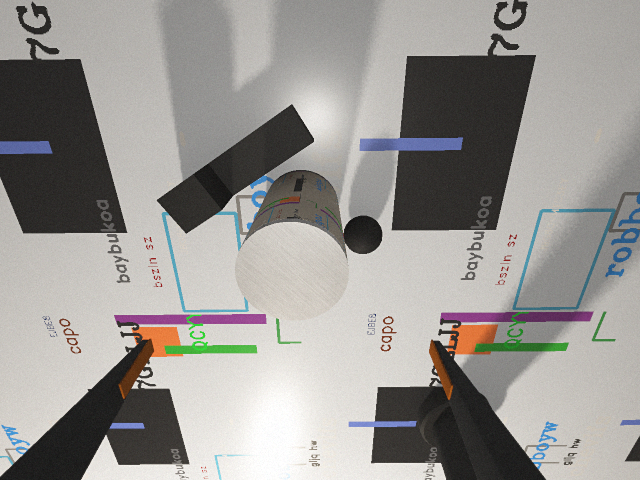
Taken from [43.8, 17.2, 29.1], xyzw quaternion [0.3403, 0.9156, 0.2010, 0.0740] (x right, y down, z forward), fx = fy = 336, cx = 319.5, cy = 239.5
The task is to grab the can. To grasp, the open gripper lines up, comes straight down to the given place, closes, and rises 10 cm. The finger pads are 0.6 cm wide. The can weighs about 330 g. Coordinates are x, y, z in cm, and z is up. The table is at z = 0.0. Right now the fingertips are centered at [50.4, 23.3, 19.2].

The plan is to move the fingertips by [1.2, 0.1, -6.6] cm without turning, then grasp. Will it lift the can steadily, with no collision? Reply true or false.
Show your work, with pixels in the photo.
Open fingertips: [193, 273] and [378, 273]
Their height above the table: 12.6 cm
Way in: clear.
Between the pads: nothing. They close 0.4 cm short of it.
Answer: false

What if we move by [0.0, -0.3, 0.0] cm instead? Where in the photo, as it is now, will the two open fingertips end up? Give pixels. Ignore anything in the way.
[147, 340] and [425, 341]

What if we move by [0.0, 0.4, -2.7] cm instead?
[187, 308] and [417, 309]

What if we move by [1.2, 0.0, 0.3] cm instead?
[129, 366] and [406, 367]
